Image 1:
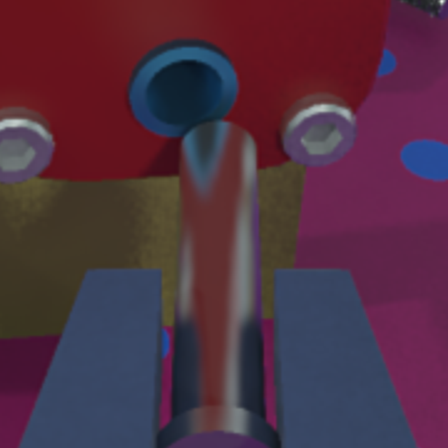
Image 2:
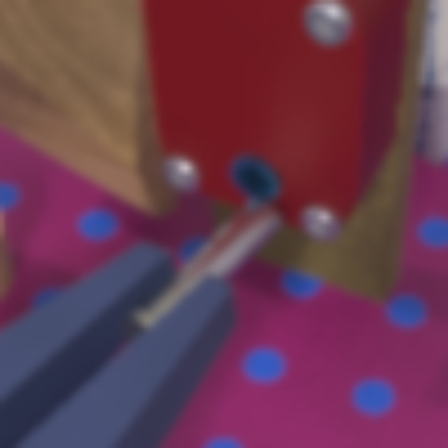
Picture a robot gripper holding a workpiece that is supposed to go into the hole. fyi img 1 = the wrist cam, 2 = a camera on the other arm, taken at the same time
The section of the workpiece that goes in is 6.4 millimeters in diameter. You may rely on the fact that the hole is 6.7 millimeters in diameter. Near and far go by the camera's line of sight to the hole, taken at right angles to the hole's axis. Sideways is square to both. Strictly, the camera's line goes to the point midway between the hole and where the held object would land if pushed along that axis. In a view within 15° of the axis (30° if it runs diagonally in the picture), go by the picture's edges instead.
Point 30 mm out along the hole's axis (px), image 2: (171, 307)
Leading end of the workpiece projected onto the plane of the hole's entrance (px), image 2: (270, 205)
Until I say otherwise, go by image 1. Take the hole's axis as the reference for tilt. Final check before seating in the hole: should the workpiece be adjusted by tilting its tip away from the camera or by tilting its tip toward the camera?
It should be adjusted by tilting its tip 4° toward the camera.
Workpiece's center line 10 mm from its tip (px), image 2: (229, 249)
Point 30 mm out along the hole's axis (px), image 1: (257, 370)
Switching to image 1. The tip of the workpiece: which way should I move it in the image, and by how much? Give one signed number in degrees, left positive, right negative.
10°
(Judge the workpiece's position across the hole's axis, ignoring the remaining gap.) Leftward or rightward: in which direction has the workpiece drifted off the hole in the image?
Rightward
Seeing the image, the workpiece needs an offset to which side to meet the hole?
The left
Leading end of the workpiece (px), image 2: (265, 214)
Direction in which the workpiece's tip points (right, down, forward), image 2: [0.56, -0.69, 0.46]
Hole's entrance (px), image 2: (254, 180)
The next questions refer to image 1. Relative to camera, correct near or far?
Near
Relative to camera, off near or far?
Far
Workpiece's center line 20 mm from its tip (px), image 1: (218, 328)
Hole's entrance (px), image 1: (184, 92)
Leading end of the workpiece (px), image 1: (218, 152)
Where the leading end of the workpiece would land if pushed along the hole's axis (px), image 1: (213, 137)
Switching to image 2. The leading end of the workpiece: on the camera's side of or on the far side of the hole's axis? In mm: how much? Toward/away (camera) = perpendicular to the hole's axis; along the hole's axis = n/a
3.2 mm to the far side
